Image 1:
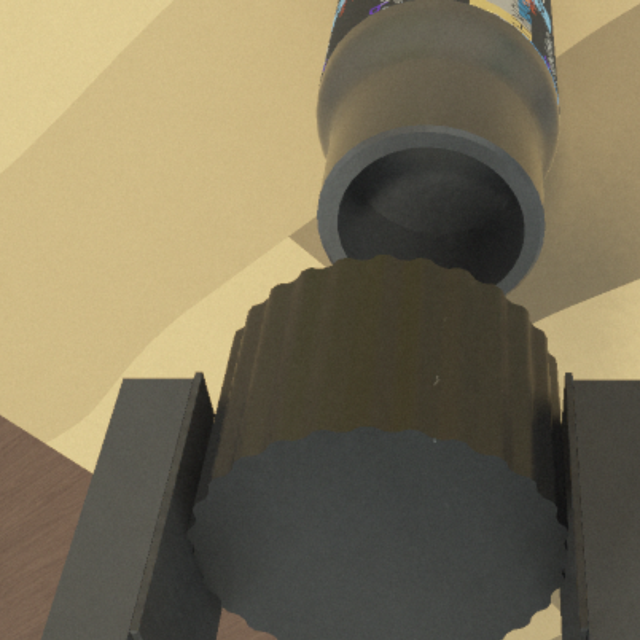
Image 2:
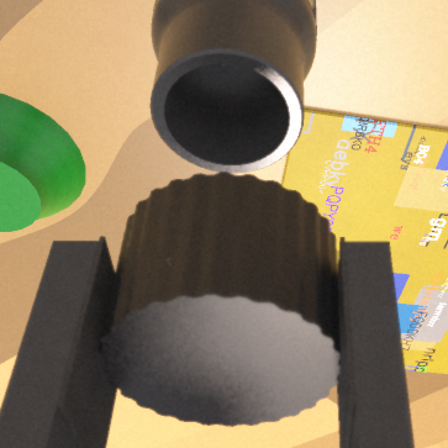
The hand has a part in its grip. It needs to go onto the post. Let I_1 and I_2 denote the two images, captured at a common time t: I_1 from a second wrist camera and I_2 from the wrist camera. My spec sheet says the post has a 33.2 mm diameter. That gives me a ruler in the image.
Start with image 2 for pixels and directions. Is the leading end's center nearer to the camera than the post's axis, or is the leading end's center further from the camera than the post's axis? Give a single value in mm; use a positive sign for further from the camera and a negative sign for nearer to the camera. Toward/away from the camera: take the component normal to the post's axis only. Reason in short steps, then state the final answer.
Image 2: leading end at (231, 251), post at (227, 118)
Image 1: leading end at (395, 388), post at (431, 230)
Let g be the gap along the axis, d the offset away from image 2's camera, and s the offset to the right in image 2
s ≈ 3.0 mm
In image 2 it looks 24.2 mm out along the axis: 0.62 g + 0.78 d - 0.01 s = 24.2
In image 1 it looks 19.1 mm out along the axis: 0.57 g - 0.82 d - 0.03 s = 19.1
Solving: g = 36.6 mm, d = 2.0 mm
So: 2.0
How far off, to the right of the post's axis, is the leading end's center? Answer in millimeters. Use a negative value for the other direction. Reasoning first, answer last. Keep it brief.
Leading end at (231, 251), post at (227, 118)
Gap along the axis ≈ 36.4 mm
Pushed straight on, it lands at (241, 126)
Its miss has a component of 14.1 px to the right
Scale that way ≈ 4.63 px/mm
Offset = 14.1 / 4.63 = 3.0 mm
So: 3.0
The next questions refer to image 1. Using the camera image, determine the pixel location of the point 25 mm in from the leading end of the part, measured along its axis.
(382, 551)
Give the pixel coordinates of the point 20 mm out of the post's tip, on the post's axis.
(425, 317)
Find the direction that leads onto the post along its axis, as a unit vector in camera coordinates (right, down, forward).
[-0.02, -0.72, 0.69]
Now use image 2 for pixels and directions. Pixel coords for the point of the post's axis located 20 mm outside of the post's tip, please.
(221, 181)
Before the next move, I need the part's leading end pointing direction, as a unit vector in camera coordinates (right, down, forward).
[-0.01, -0.78, 0.62]
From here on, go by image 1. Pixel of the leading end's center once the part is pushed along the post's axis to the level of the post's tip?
(411, 216)
